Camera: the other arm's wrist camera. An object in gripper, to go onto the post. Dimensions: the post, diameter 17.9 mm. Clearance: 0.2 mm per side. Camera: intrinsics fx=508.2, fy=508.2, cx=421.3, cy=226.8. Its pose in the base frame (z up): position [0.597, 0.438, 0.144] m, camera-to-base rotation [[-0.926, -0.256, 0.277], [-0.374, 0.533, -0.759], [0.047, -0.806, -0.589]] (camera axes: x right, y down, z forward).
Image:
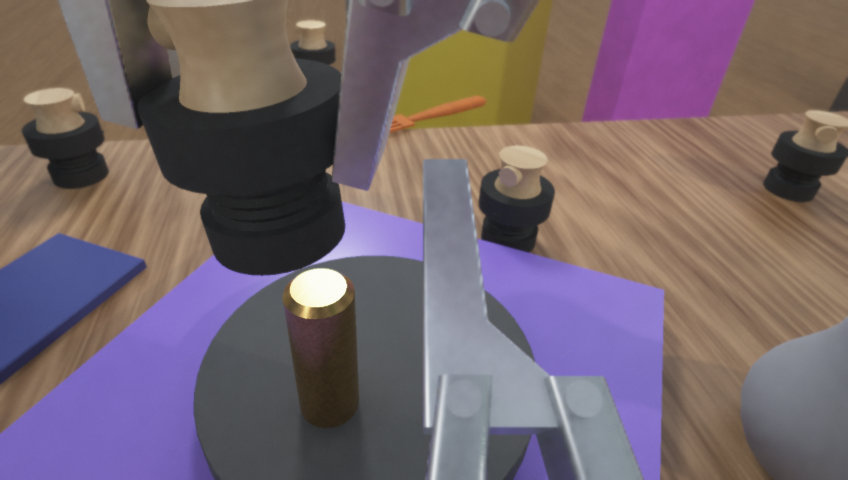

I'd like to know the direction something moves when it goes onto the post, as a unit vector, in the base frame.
[0.00, 0.00, -1.00]

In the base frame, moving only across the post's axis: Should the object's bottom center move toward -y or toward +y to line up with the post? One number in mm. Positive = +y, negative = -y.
-5

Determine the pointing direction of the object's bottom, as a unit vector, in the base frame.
[-0.09, -0.02, -1.00]

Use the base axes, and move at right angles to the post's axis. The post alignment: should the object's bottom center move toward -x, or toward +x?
-x

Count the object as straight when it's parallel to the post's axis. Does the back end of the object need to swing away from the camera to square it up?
No

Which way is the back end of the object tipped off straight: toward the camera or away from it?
The back end is tipped away from the camera.

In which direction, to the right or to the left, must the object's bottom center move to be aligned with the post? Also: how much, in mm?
7 mm right

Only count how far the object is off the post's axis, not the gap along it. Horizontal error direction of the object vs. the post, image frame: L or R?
L

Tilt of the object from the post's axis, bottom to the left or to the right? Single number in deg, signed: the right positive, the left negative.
5

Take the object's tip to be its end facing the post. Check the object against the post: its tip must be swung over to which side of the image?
Left

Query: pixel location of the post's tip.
(318, 287)

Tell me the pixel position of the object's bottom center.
(280, 234)

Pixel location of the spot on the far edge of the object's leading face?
(278, 201)

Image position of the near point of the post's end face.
(321, 306)

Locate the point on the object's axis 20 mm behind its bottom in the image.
(260, 153)

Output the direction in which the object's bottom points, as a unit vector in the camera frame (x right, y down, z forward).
[0.04, 0.82, 0.58]

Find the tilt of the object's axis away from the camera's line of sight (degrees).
56

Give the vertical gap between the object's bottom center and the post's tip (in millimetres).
18

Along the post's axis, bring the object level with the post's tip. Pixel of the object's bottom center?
(289, 293)

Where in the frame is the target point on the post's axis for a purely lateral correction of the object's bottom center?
(312, 228)

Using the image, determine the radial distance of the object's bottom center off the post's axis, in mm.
7
